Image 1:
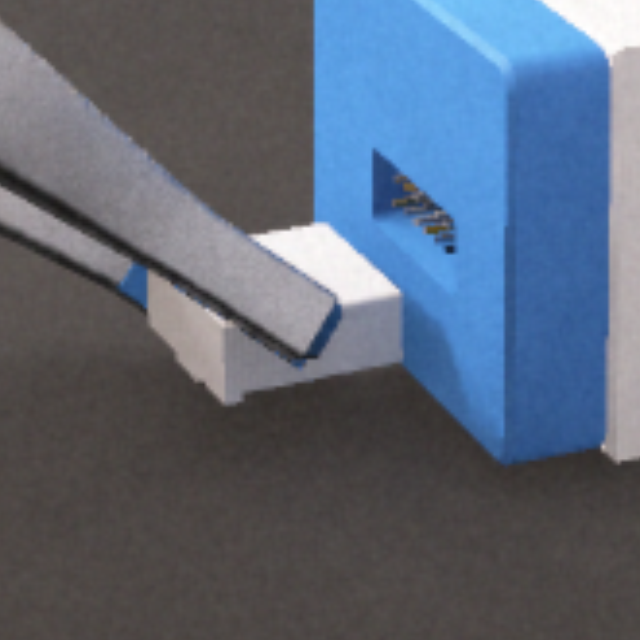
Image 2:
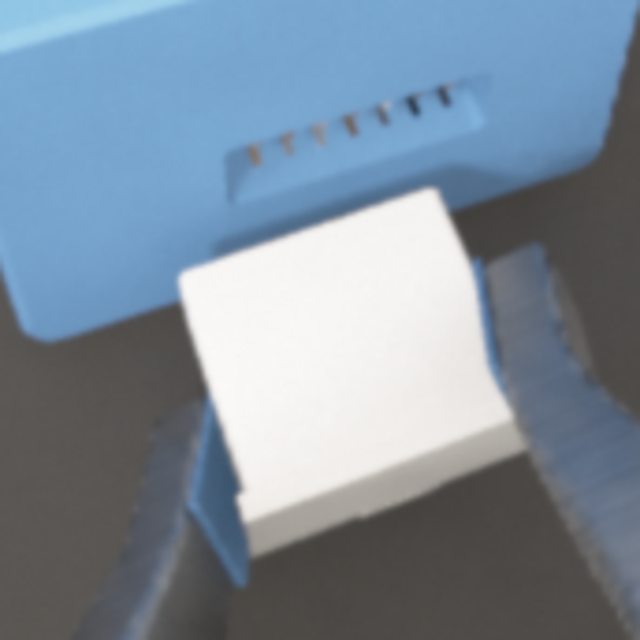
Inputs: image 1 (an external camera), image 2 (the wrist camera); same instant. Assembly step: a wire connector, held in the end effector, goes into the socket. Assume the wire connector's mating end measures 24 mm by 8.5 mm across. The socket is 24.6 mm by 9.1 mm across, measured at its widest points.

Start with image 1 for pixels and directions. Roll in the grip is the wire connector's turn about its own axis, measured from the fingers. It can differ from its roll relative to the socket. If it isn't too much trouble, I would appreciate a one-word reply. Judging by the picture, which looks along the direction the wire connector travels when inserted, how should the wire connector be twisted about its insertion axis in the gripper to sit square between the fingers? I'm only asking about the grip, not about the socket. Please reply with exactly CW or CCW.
CCW
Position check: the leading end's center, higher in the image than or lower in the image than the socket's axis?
Lower
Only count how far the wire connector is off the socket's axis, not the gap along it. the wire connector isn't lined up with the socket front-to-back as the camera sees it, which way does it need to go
forward, toward the camera
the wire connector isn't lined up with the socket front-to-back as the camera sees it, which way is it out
back, away from the camera
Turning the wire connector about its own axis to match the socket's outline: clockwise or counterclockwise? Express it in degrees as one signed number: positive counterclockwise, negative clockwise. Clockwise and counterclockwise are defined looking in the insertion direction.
-1
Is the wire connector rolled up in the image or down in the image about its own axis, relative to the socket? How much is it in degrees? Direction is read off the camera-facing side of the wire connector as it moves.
Up, 1°
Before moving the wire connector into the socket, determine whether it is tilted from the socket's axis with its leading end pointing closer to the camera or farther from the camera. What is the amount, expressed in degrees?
0°
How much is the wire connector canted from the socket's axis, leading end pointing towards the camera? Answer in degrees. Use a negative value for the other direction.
0
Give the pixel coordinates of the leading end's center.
[364, 290]
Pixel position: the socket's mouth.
[412, 220]
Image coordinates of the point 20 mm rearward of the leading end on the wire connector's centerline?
[198, 322]
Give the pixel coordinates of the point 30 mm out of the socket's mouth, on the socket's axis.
[159, 263]
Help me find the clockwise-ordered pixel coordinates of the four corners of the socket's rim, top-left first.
[372, 146], [455, 220], [455, 298], [372, 220]
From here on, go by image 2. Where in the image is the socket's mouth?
[360, 138]
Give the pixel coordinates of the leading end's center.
[310, 249]
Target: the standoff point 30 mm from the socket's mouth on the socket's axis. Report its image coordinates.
[499, 466]
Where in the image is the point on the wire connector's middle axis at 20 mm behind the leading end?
[391, 462]
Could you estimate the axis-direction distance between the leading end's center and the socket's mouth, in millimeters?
4 mm
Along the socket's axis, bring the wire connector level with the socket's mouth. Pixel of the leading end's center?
[298, 216]
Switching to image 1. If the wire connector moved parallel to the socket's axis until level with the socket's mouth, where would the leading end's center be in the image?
[392, 285]
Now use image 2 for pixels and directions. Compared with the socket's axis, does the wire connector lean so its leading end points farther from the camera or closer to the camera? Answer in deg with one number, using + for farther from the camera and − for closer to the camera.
-1
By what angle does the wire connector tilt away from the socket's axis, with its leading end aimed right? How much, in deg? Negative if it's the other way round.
0
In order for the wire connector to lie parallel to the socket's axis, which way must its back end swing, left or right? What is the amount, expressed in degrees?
0°
